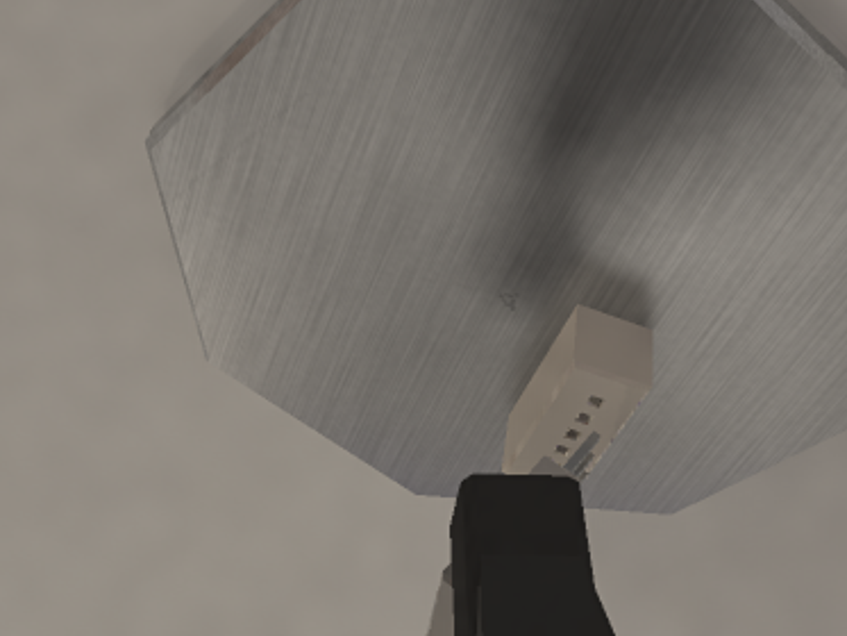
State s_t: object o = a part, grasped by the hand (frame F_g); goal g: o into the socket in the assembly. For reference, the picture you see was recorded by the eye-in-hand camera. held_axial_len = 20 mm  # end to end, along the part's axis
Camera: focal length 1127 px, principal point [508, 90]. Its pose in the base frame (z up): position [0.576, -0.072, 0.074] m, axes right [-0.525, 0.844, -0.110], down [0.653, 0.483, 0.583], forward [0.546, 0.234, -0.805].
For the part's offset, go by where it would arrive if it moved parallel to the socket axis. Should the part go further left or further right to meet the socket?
left
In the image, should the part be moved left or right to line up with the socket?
Left
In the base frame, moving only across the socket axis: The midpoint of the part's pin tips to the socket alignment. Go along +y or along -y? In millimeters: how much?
1.5 mm -y
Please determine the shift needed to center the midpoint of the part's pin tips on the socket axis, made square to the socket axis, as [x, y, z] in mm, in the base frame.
[-0.3, -1.5, 0.0]
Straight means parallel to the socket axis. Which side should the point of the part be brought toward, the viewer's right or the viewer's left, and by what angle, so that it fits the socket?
The viewer's left, 28.0°
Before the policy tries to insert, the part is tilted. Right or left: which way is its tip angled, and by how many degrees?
Right, 28.0 degrees
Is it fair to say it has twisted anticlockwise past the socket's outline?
Yes
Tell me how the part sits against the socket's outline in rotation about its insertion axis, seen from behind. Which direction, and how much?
Counterclockwise, 11.2 degrees
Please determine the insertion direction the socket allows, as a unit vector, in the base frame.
[0.00, 0.00, -1.00]
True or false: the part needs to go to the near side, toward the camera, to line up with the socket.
True
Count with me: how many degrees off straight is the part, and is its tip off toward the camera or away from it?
8.0 degrees, away from the camera.
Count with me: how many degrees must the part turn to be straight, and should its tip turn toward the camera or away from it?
8.0 degrees, toward the camera.
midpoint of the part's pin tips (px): [583, 473]
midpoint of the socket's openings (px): [573, 434]
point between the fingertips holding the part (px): [490, 580]
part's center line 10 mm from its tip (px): [519, 550]
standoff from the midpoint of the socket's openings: 3.1 mm
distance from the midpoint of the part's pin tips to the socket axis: 1.6 mm
